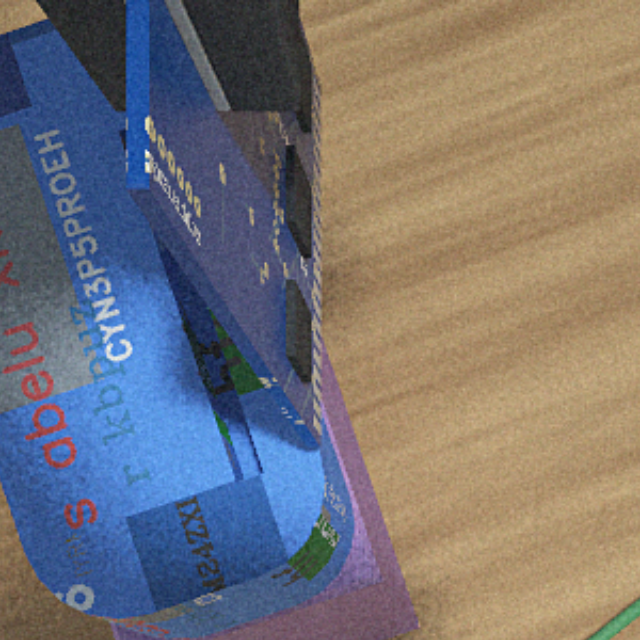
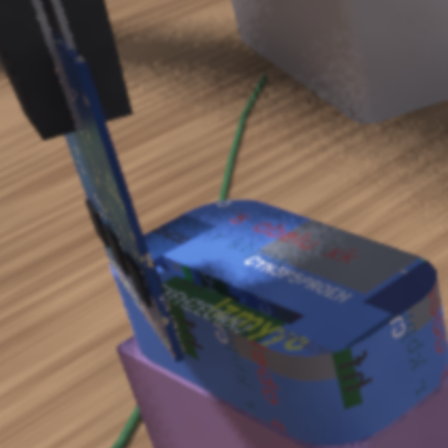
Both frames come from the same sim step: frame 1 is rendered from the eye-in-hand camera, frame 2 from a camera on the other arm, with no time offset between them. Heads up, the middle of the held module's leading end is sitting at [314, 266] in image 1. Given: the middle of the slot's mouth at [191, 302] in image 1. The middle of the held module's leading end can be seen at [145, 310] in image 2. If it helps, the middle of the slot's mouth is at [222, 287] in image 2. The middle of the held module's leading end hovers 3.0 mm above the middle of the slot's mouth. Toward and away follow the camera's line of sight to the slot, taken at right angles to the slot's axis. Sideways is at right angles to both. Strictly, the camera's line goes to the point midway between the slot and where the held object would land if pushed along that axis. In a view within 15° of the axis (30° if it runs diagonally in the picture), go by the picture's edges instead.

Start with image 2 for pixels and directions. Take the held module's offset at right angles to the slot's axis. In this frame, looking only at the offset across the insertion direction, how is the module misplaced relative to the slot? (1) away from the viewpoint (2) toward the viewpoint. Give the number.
2

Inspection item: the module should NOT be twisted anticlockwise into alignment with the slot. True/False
False

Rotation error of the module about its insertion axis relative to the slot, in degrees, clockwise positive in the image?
+19

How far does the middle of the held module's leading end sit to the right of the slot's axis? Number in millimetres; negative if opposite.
-15

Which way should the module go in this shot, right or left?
It should go right.
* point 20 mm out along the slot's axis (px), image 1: [125, 213]
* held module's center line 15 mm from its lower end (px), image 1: [283, 196]
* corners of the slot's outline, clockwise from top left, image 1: [118, 130], [145, 121], [263, 473], [236, 482]
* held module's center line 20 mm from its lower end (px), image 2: [113, 218]
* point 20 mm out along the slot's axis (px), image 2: [196, 198]
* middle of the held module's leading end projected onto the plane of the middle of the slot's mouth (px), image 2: [149, 322]
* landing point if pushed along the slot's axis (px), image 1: [319, 278]

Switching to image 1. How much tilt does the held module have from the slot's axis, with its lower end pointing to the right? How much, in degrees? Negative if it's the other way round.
0
